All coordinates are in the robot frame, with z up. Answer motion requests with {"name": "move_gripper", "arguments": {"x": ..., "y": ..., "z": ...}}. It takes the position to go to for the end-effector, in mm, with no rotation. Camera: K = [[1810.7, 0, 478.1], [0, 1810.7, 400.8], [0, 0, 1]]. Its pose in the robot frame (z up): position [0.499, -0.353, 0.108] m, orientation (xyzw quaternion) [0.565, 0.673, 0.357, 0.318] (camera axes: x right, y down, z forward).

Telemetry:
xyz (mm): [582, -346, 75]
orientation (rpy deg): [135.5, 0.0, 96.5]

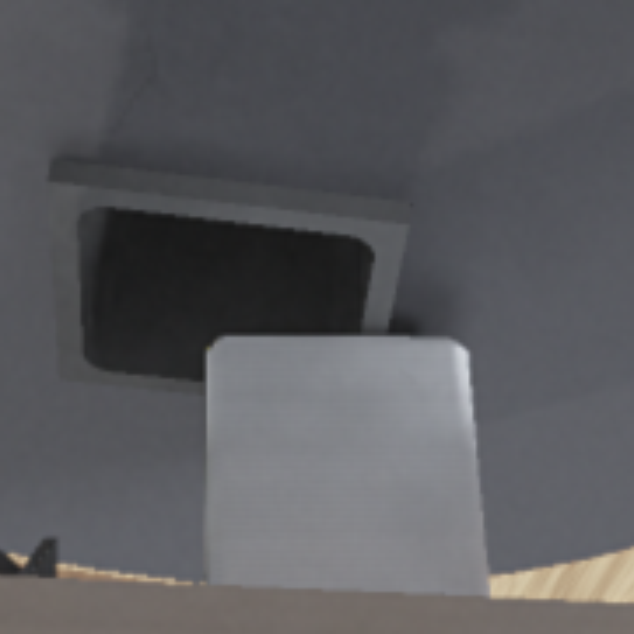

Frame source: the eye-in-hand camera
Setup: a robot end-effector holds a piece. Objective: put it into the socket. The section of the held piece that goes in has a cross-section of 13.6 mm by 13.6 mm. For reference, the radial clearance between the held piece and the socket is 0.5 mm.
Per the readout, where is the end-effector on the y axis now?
-346 mm
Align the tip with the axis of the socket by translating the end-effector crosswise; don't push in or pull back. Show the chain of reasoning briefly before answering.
Now at [582, -346, 75]
Move by [-7, -6, 0]
x: 582 - 7 = 575
y: -346 - 6 = -352
z: 75 + 0 = 75
=> {"name": "move_gripper", "arguments": {"x": 575, "y": -352, "z": 75}}
